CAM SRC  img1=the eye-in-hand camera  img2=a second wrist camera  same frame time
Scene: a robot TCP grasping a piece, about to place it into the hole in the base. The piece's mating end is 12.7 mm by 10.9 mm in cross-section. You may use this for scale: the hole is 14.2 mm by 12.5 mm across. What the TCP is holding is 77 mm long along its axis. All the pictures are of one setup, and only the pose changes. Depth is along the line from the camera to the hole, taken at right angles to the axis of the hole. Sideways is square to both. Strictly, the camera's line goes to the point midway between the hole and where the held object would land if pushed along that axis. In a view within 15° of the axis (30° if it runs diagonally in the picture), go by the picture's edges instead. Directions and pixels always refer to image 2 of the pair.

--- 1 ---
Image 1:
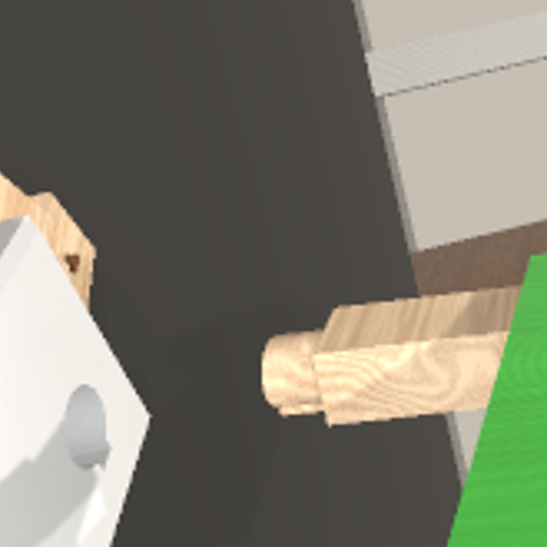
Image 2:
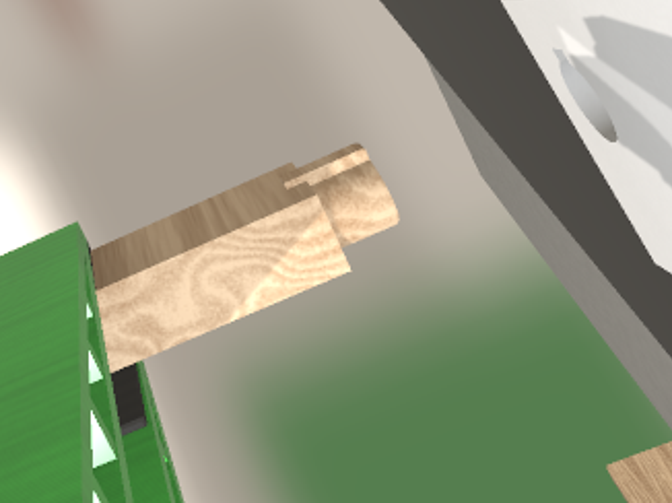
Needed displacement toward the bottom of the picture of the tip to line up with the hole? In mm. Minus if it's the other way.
1
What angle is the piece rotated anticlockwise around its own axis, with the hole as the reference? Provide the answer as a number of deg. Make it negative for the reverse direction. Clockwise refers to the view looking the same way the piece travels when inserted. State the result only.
-15
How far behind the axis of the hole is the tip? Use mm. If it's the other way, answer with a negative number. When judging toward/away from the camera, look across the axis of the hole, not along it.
2

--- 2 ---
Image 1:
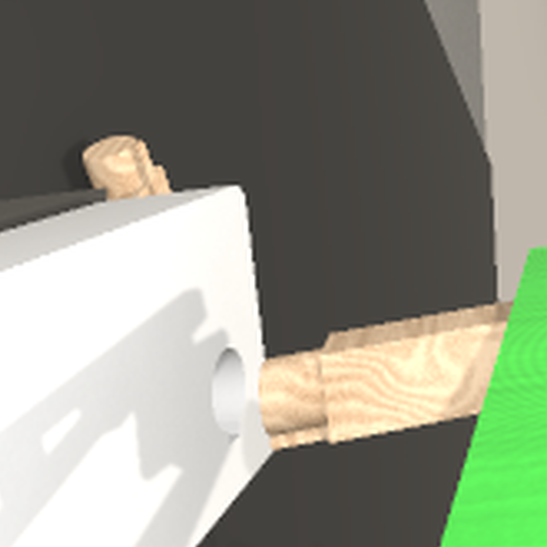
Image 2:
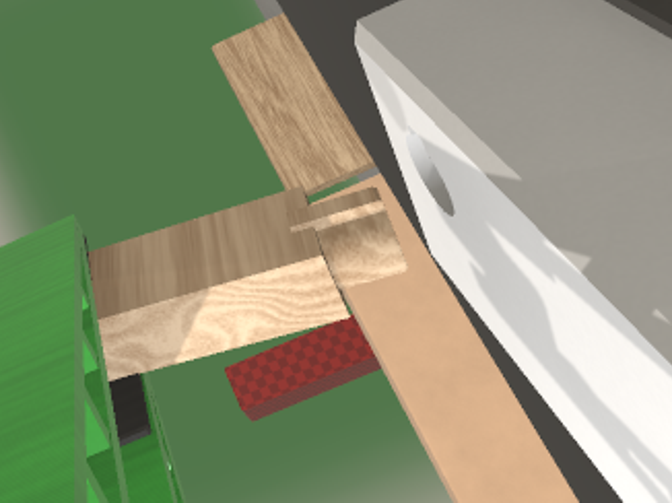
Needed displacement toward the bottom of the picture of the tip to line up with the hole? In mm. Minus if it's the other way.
-5
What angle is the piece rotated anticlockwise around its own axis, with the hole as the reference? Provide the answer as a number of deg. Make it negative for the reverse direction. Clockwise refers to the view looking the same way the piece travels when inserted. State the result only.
-3
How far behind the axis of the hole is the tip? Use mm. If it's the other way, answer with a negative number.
-5

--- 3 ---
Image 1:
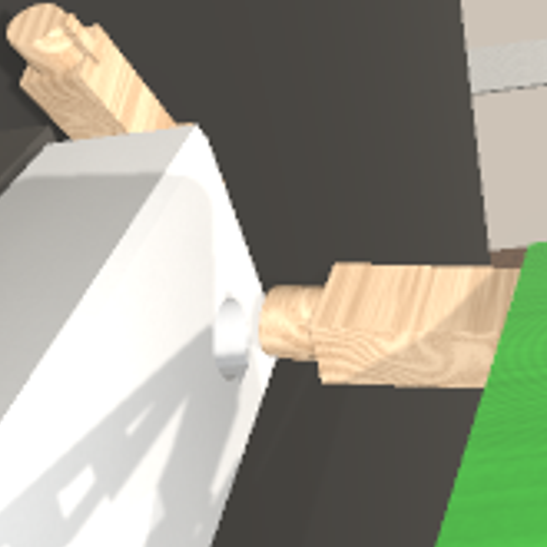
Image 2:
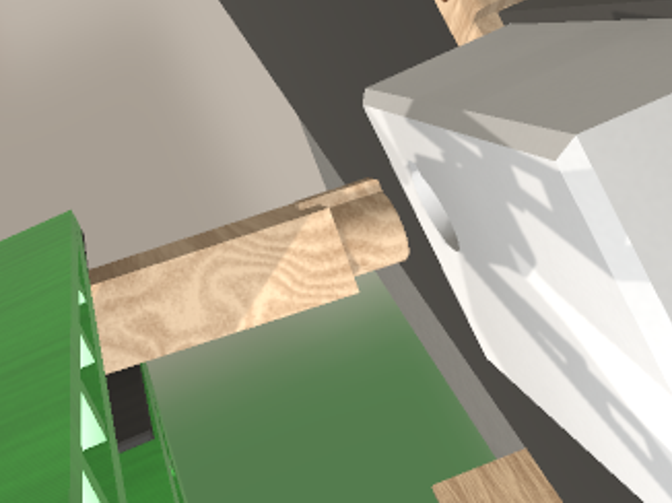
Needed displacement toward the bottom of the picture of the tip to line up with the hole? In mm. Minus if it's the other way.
1
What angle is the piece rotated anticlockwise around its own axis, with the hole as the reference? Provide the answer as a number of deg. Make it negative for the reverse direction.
2
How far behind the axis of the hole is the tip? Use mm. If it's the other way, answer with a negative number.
3

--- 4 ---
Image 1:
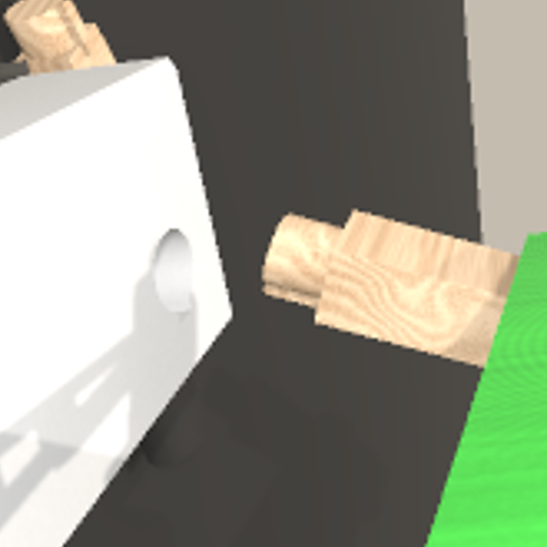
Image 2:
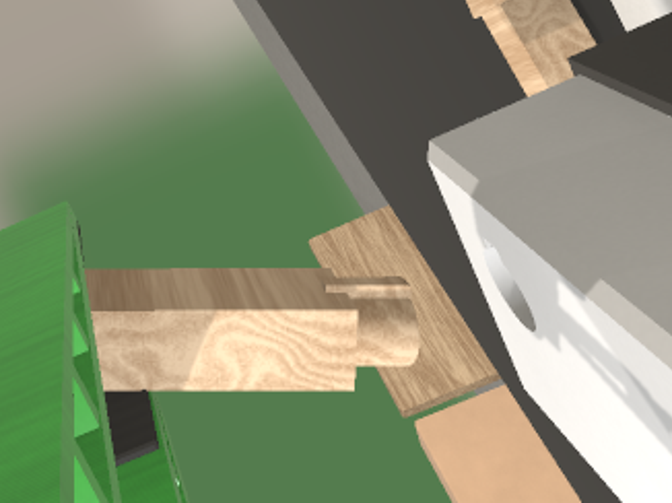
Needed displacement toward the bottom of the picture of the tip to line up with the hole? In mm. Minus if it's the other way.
1
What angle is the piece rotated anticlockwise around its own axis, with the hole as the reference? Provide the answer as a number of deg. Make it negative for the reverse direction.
2
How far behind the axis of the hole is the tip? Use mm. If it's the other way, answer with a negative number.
2

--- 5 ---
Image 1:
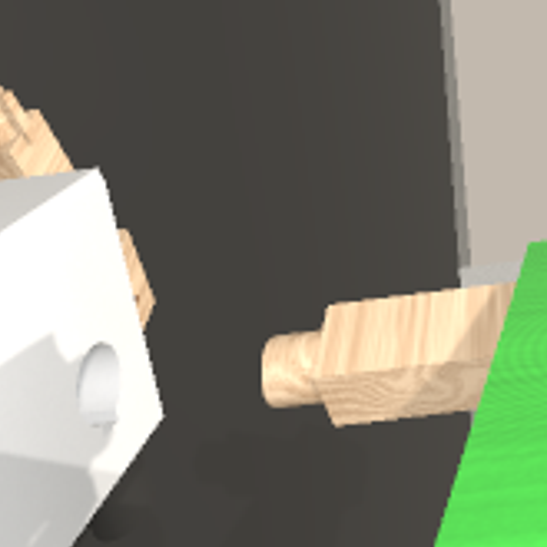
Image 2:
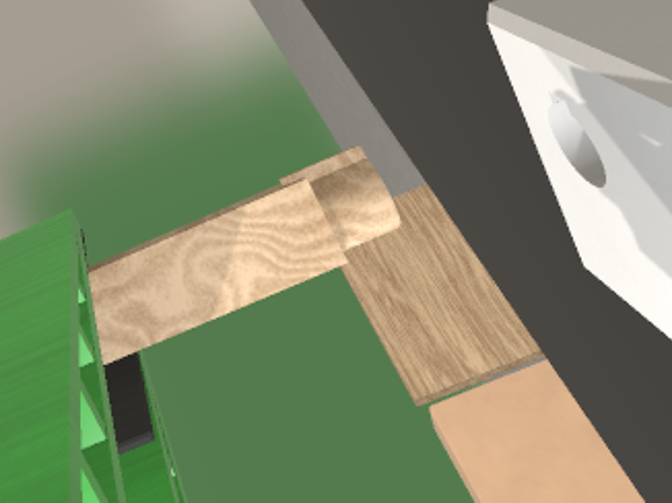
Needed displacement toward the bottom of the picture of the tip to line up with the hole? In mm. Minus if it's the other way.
5
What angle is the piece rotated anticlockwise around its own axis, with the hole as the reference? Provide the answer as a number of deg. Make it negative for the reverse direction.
22
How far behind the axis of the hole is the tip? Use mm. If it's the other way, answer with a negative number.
1
